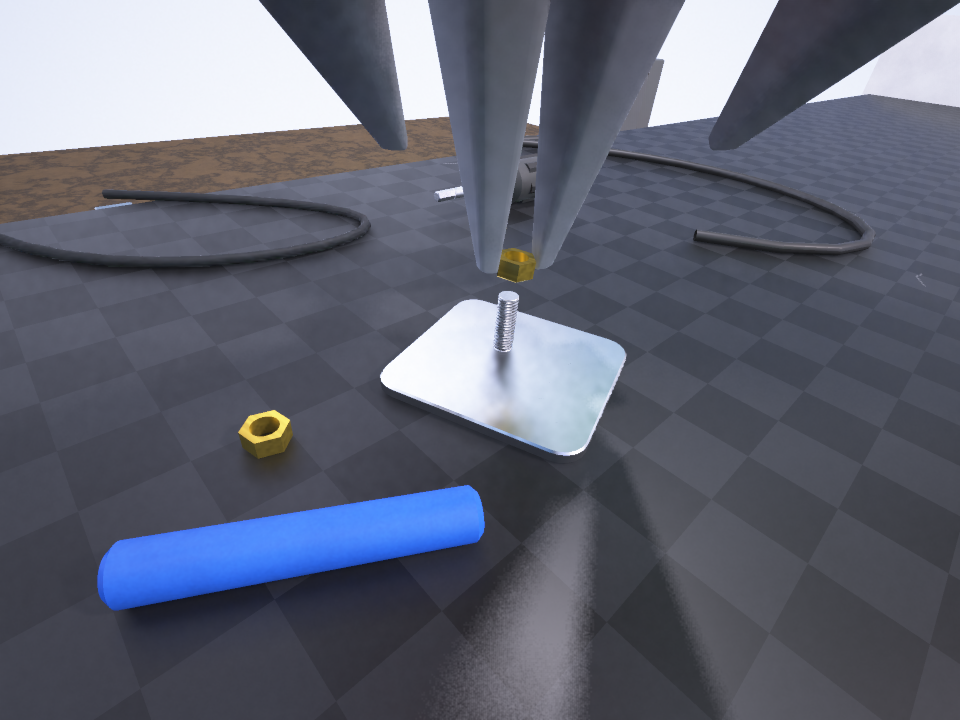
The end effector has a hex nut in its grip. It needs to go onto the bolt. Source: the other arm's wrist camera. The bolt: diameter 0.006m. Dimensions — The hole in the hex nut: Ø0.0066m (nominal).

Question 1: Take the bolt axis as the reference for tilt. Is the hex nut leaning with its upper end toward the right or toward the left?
Its upper end is leaning toward the right.
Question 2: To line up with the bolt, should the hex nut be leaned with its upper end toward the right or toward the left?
Its upper end should be leaned toward the left.
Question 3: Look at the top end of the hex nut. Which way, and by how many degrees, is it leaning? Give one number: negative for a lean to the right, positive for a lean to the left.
-3°
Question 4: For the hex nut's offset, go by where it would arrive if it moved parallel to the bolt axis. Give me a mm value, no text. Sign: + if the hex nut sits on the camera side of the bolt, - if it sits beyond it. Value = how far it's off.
1
